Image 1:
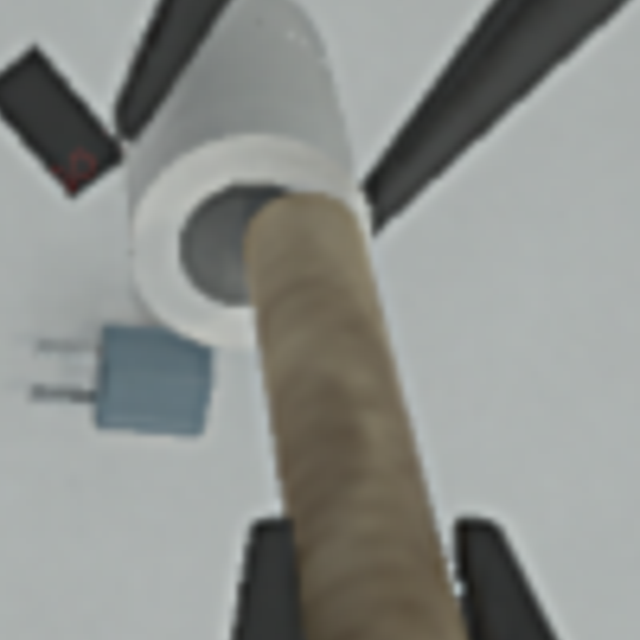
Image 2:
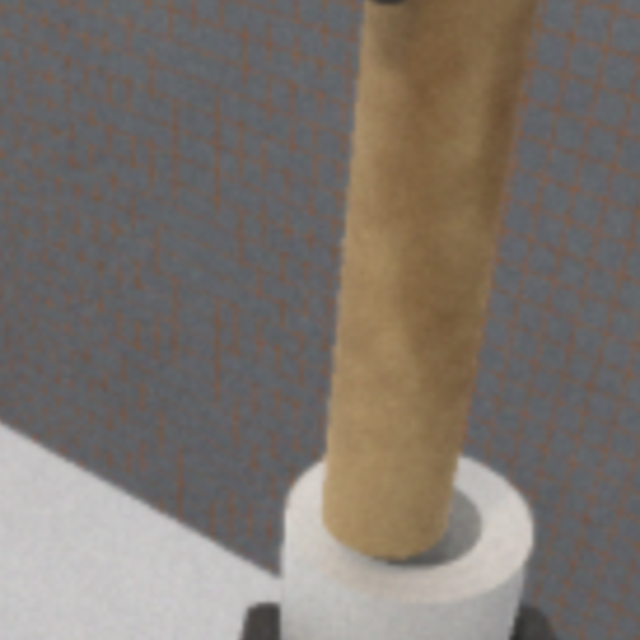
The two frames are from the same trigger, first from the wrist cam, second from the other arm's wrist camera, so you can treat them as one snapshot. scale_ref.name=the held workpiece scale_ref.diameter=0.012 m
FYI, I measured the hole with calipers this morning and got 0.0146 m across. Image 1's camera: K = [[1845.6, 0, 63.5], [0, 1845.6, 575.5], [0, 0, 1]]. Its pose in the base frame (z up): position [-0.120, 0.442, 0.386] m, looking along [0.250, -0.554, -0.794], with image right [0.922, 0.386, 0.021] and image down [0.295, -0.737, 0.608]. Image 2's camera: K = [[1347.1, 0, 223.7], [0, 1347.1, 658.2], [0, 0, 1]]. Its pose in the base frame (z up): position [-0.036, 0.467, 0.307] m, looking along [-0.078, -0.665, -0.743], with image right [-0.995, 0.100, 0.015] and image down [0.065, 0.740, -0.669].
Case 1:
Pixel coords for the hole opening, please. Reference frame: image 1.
(249, 246)
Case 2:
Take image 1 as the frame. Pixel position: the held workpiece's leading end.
(302, 237)
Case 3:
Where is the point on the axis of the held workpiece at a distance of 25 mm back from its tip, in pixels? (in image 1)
(329, 376)
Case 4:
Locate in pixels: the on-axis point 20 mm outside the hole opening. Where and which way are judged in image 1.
(266, 353)
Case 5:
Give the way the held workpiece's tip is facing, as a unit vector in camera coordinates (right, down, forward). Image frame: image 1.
[0.00, -0.64, 0.77]
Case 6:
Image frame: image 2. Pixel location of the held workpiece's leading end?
(382, 528)
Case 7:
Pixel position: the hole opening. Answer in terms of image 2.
(408, 518)
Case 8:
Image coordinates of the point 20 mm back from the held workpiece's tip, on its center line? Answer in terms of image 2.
(405, 348)
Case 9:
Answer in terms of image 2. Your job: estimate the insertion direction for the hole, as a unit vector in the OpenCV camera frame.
[-0.02, 0.70, 0.71]
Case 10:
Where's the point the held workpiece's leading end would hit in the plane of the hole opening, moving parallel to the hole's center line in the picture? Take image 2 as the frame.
(379, 546)
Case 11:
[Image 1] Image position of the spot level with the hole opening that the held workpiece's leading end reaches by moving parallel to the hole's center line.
(299, 226)
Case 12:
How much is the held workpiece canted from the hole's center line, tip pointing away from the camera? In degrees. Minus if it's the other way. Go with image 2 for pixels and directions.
0
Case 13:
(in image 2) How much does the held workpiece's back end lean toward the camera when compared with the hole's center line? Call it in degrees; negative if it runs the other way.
0
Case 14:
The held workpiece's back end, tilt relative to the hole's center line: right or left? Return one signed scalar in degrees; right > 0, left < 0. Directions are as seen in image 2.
0
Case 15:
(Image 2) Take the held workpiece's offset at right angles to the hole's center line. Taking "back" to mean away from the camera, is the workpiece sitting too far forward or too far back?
too far forward
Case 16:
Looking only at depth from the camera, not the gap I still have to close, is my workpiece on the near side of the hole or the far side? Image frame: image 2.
It's on the near side.
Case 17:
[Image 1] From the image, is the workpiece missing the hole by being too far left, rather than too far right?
No
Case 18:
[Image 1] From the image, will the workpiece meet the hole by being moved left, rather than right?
Yes
